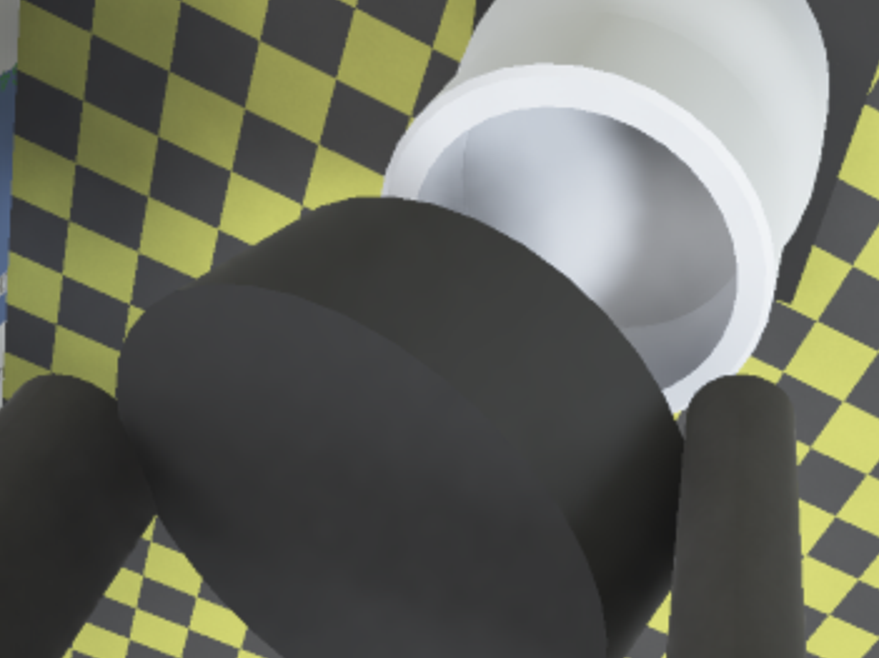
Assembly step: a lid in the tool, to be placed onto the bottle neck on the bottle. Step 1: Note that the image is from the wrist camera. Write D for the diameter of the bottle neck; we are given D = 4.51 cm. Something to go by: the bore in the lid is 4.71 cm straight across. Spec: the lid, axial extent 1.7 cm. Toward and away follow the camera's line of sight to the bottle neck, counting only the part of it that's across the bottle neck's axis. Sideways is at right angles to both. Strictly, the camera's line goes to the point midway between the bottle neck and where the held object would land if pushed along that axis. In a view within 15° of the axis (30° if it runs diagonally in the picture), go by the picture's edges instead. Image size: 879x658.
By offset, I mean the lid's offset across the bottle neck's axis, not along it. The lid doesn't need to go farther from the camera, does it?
No, it doesn't.

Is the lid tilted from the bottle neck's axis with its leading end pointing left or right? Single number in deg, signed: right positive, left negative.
14.8

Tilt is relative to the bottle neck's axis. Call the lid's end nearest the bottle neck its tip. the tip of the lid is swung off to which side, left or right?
right
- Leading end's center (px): (466, 436)
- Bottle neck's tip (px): (574, 267)
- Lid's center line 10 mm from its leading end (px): (403, 496)
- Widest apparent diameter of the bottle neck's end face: 396 px
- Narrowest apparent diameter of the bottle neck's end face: 328 px
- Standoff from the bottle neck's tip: 25.0 mm
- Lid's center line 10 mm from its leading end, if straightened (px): (432, 502)
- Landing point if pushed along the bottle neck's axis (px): (533, 308)
